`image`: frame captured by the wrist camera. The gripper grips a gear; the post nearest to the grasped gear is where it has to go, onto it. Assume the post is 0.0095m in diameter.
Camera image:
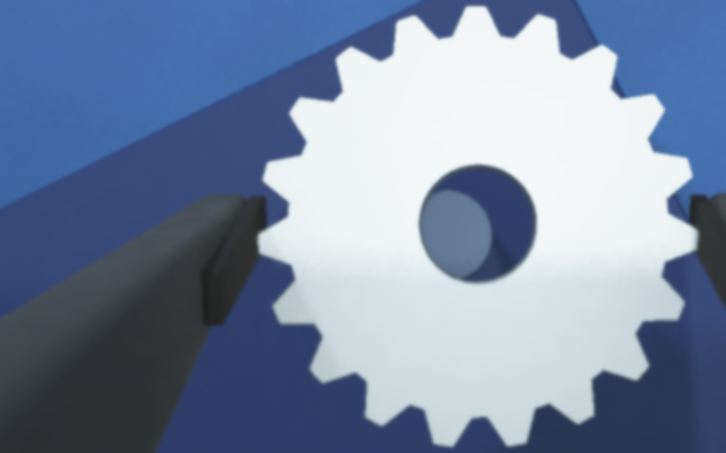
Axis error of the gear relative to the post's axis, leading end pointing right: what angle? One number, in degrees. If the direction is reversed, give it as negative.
0
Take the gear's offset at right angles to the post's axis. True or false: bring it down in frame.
True
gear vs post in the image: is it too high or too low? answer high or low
high
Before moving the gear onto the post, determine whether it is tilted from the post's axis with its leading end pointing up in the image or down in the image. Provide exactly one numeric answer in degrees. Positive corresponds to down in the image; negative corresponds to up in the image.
0
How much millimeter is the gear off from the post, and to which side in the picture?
3 mm to the right
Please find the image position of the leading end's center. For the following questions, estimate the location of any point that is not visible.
[478, 224]
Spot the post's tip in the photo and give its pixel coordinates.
[446, 235]
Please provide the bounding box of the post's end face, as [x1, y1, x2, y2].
[402, 190, 491, 280]
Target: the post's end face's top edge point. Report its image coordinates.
[446, 190]
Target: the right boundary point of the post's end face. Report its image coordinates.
[491, 235]
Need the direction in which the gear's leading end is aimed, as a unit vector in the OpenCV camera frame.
[0.00, 0.11, 0.99]
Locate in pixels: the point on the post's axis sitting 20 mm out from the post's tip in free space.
[441, 234]
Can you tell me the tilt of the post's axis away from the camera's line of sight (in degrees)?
1°
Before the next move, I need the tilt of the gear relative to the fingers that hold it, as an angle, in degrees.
16°
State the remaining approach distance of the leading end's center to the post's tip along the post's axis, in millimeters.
Unclear when looking along the axis: roughly 0 to 15 mm. A side view would help.
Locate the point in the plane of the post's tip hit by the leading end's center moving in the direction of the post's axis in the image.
[478, 225]
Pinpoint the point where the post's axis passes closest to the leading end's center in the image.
[446, 235]
